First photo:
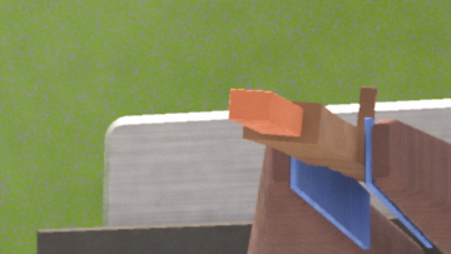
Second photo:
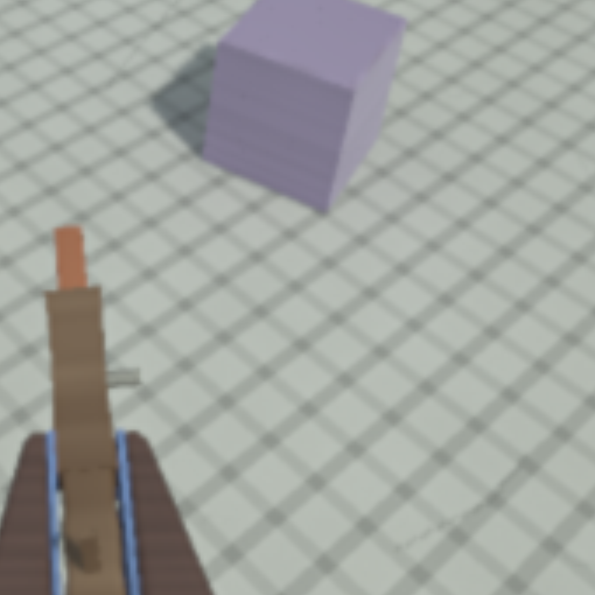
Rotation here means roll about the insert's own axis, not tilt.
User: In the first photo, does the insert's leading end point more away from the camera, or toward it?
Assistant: toward
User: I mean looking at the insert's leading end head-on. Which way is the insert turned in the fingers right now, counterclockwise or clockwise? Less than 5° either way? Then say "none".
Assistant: clockwise
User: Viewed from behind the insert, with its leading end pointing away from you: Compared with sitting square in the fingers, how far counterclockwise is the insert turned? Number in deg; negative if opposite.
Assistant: 7
